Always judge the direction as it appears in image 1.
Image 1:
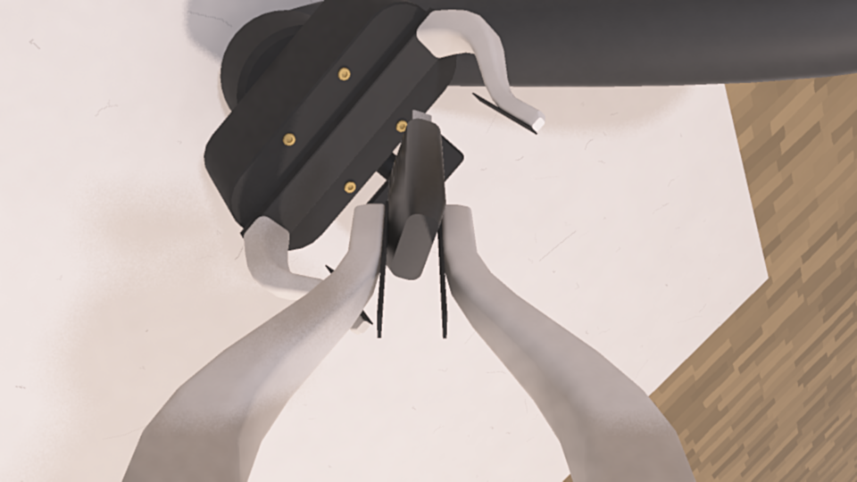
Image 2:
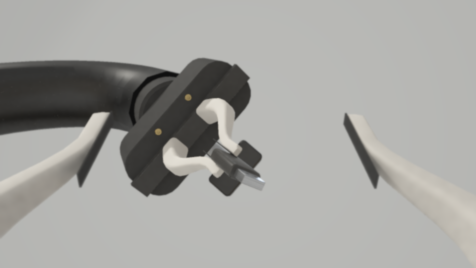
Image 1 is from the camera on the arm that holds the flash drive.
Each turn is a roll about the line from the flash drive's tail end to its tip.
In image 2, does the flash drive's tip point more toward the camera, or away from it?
toward
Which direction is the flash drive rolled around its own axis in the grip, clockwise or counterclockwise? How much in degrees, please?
17° clockwise
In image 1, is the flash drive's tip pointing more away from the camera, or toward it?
away
